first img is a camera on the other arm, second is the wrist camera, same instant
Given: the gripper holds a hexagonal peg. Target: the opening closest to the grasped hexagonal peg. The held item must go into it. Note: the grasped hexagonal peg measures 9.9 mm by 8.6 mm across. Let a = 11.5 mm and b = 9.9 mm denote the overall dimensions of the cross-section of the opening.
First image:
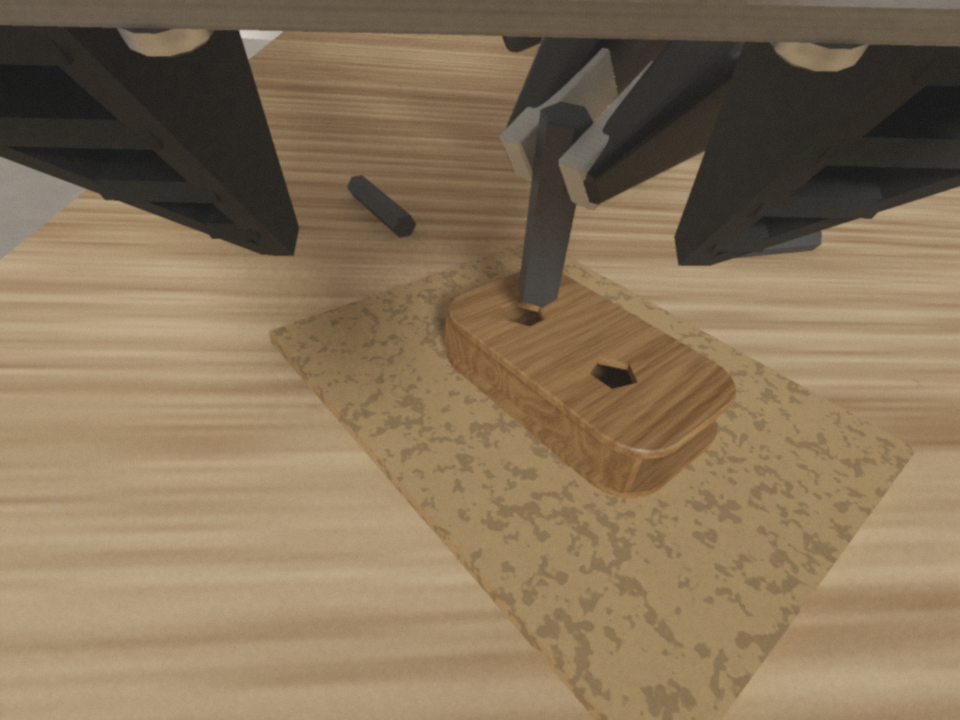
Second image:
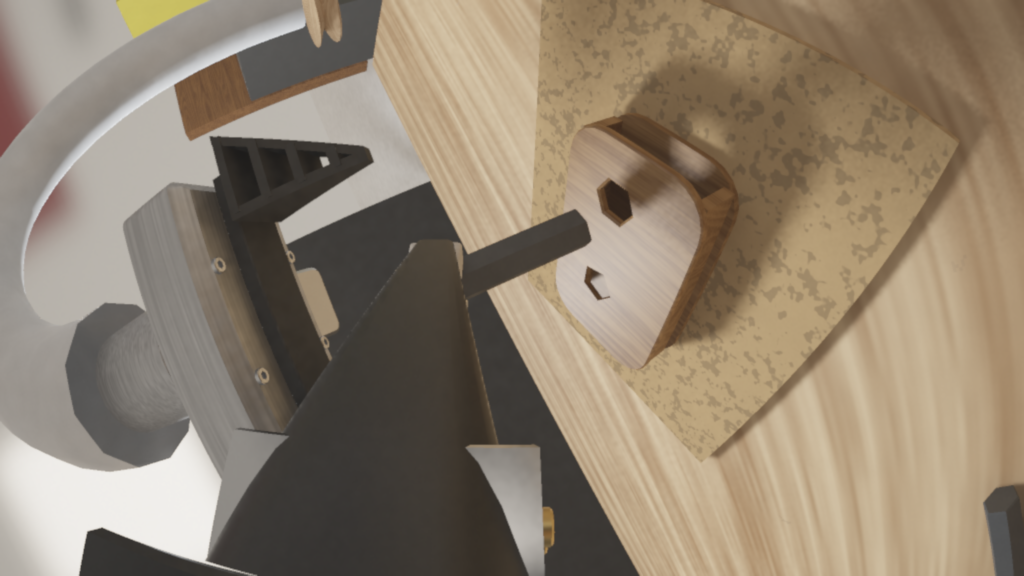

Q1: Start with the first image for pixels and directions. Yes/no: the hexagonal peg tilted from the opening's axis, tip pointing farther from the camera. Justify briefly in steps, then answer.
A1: If it were straight, the hexagonal peg would be seen about 59° from end-on
It's seen about 46° from end-on
Its tail end leans 59 - 46 = 13° closer to the camera, so its tip points farther from the camera
Final answer: Yes
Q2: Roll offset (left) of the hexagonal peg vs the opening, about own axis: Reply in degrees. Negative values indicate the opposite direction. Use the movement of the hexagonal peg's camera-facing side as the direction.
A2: 0
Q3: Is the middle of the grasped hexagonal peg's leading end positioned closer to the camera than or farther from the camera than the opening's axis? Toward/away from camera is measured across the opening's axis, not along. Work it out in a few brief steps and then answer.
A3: The first image: tip at (537, 294), opening at (523, 312)
The second image: tip at (581, 227), opening at (614, 202)
Let g be the gap along the axis, d the offset away from the first image's camera, and s the offset to the right in the first image
s ≈ 2.7 mm
In the first image it looks 4.7 mm out along the axis: 0.84 g + 0.55 d - 0.01 s = 4.7
In the second image it looks 9.5 mm out along the axis: 0.78 g - 0.62 d + 0.11 s = 9.5
Solving: g = 8.4 mm, d = -4.3 mm
Final answer: Closer
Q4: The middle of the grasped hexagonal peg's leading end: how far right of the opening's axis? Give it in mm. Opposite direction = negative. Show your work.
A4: Tip at (537, 294), opening at (523, 312)
Gap along the axis ≈ 8.4 mm
Pushed straight in, it lands at (532, 322)
Its miss has a component of 10.6 px right
Scale that way ≈ 3.9 px/mm
Offset = 10.6 / 3.9 = 2.7 mm
Final answer: 2.7
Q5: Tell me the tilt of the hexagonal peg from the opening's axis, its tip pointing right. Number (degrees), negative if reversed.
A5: 0
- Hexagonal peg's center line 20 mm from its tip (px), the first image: (548, 227)
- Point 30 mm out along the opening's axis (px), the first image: (540, 201)
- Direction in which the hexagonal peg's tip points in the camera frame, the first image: [-0.03, 0.62, 0.78]
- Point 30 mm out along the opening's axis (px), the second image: (510, 252)
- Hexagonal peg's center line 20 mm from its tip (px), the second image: (505, 260)
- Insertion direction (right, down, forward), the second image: [0.82, -0.43, 0.38]
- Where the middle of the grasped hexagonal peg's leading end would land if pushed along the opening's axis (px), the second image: (607, 214)
